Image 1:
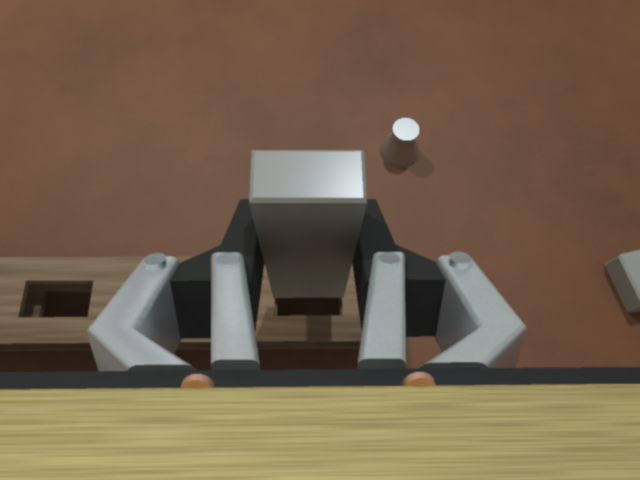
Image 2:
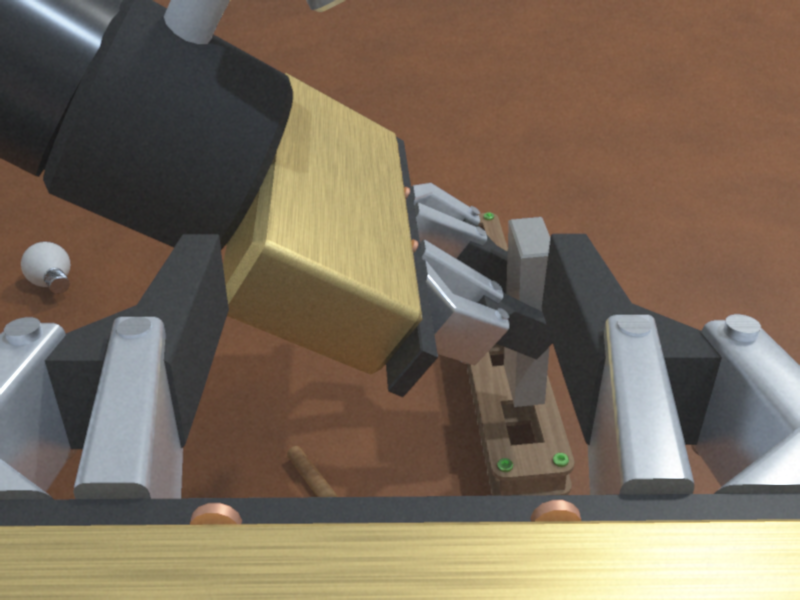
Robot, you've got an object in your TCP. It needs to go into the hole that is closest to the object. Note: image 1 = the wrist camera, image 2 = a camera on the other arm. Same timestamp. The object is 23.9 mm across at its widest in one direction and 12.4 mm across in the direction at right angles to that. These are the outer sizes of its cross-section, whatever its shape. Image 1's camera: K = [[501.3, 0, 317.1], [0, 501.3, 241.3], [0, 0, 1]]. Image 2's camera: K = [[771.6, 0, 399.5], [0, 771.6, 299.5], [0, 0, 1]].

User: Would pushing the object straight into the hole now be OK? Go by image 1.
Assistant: Yes. It's lined up and straight, so slide it straight in.
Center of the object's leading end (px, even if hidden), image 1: (308, 280)
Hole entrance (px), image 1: (308, 297)
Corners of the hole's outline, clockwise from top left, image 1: (275, 279), (341, 279), (342, 315), (274, 315)
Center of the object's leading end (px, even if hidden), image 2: (523, 385)
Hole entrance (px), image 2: (521, 421)
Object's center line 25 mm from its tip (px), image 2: (526, 340)
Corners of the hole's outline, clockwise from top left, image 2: (500, 400), (532, 397), (545, 442), (510, 445)
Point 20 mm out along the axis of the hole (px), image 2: (523, 388)
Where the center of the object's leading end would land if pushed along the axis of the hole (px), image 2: (521, 421)
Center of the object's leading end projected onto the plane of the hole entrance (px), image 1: (308, 297)
